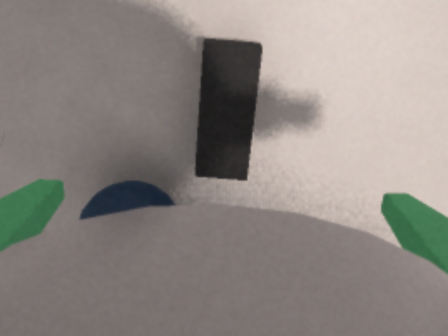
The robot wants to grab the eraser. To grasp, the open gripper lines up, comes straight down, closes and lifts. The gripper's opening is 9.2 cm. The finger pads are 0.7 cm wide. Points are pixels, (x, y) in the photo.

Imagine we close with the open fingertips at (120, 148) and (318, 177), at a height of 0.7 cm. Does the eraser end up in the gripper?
Yes.
